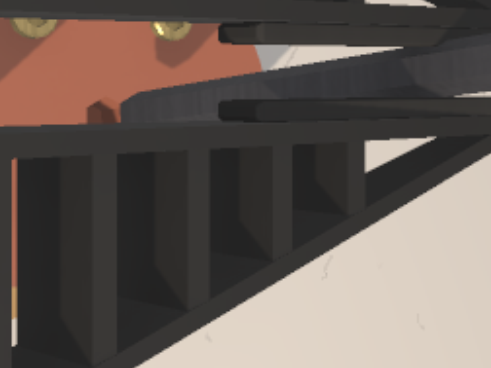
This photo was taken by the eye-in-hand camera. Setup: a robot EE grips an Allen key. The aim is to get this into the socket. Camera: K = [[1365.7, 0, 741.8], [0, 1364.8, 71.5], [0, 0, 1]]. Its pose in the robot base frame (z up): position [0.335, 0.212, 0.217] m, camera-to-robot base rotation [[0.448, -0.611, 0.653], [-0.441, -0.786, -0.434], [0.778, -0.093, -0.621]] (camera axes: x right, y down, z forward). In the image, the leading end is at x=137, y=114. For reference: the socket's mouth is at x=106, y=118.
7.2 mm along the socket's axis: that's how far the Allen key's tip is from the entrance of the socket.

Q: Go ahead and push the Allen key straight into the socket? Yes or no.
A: Yes. It's lined up and straight, so push it straight in.
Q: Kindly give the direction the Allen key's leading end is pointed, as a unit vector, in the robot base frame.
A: [0.00, 0.00, -1.00]
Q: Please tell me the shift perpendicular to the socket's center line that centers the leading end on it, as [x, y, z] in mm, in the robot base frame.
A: [0.1, -0.1, 0.0]
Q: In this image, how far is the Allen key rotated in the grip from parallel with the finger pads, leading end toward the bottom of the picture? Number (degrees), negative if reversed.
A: +5
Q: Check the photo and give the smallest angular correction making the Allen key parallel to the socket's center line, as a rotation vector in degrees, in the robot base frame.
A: [0, 0, 0]
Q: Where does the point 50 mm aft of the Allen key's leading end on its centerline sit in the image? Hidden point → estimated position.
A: x=424, y=72
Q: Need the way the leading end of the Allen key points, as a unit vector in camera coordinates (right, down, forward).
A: [-0.78, 0.09, 0.62]
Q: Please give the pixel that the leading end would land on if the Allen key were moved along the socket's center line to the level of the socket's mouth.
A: x=105, y=118
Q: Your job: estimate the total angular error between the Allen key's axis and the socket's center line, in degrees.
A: 0°
